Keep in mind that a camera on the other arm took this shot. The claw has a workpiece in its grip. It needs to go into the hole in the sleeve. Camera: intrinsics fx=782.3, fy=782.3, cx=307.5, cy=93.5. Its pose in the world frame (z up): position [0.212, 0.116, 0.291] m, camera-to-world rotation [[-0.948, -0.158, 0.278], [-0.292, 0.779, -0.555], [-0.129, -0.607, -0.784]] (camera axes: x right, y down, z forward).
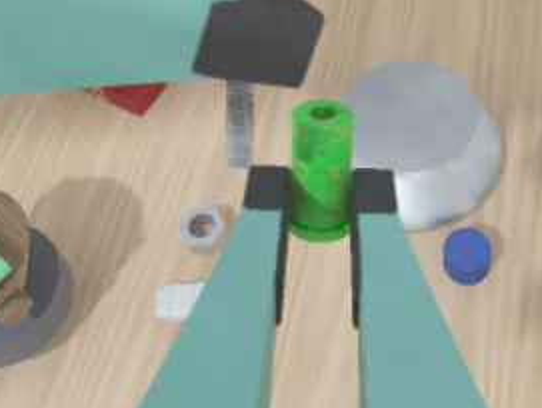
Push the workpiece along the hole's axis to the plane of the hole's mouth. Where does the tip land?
[239, 169]
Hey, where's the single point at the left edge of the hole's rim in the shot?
[308, 113]
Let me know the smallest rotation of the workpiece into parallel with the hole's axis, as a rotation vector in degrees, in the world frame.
[5, 4, 2]
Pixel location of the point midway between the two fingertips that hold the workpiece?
[274, 21]
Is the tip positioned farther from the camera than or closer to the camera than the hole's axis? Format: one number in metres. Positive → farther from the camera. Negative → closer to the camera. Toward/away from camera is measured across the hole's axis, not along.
-0.0217
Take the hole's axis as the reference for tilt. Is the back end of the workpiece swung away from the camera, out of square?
No
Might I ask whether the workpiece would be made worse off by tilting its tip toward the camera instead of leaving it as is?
No
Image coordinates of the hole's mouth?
[322, 113]
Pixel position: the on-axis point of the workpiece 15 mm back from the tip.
[240, 95]
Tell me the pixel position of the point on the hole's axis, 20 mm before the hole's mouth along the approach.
[324, 25]
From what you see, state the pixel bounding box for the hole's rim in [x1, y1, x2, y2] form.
[308, 106, 336, 119]
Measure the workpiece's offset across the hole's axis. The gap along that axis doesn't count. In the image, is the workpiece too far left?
Yes
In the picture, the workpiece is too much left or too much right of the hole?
Too much left
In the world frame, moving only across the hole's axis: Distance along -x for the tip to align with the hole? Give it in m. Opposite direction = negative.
0.0079
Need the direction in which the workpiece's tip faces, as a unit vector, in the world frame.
[0.07, 0.36, -0.93]
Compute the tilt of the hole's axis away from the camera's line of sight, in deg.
61°
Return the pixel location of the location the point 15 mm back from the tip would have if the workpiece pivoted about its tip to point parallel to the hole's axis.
[237, 91]
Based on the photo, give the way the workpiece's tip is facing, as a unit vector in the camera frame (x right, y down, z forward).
[-0.05, 0.84, 0.55]
